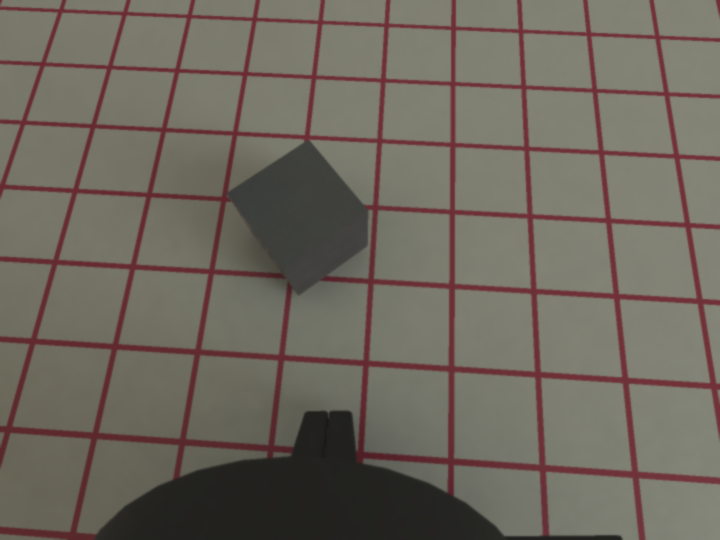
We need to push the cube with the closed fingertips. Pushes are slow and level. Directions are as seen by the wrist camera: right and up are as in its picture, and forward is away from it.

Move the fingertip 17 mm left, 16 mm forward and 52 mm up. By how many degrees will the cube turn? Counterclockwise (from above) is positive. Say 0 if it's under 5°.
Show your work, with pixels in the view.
The push goes from (328, 415) to (277, 231).
In the view, it goes mostly up.
The center of mass is at (303, 222). Projected to the push's height, it's at (307, 233).
The push's line passes left of the center of mass.
Pushing up, left of the center of mass, turns it clockwise.
Answer: -36
